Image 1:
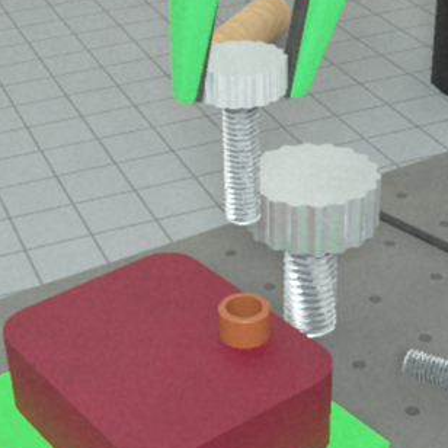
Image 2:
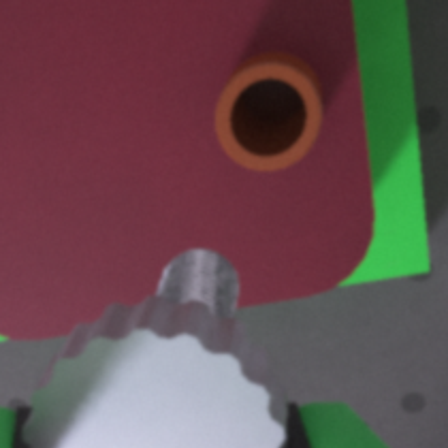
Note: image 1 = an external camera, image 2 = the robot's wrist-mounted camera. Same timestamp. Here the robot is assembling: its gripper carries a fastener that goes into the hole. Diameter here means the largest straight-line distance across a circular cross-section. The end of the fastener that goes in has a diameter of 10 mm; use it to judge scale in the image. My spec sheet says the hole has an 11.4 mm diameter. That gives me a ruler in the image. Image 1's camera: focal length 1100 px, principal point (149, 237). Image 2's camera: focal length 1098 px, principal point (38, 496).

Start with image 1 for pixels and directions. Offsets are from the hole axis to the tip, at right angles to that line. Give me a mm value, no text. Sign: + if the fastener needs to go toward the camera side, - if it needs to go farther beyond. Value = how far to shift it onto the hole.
-14
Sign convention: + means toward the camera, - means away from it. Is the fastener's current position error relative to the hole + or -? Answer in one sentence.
The error is +.
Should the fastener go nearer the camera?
No
